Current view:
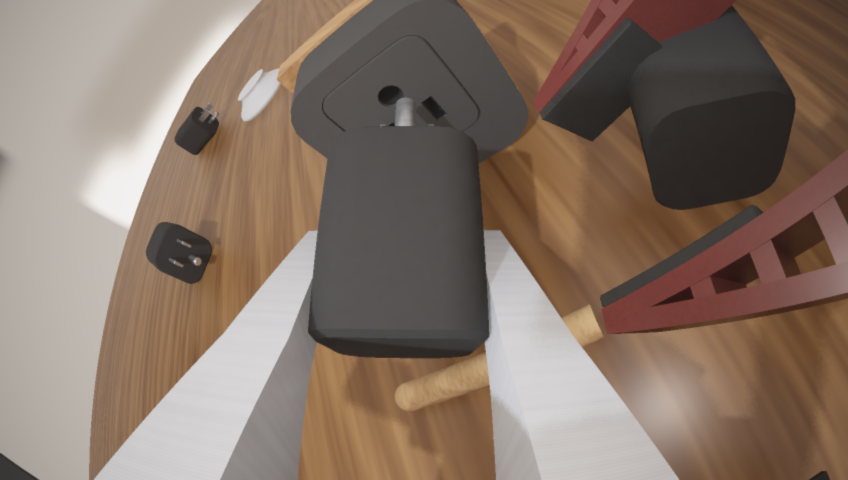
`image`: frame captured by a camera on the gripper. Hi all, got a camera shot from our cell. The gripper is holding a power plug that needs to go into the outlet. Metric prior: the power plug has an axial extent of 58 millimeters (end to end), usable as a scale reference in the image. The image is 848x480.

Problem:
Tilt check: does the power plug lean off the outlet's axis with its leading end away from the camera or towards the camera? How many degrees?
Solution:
Towards, 12°
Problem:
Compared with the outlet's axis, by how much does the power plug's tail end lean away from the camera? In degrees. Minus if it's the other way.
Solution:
12
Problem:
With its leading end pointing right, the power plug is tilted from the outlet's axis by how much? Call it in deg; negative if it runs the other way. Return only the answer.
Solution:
12
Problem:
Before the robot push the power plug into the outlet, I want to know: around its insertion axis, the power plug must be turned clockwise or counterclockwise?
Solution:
Counterclockwise
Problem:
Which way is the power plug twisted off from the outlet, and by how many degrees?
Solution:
Clockwise, 34°
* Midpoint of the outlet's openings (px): (404, 110)
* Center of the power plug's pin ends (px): (406, 118)
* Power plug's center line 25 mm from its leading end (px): (404, 202)
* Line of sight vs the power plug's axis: 49°
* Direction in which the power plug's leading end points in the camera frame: [0.00, -0.92, 0.39]
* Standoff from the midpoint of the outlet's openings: 3.2 mm
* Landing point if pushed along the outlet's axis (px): (405, 111)
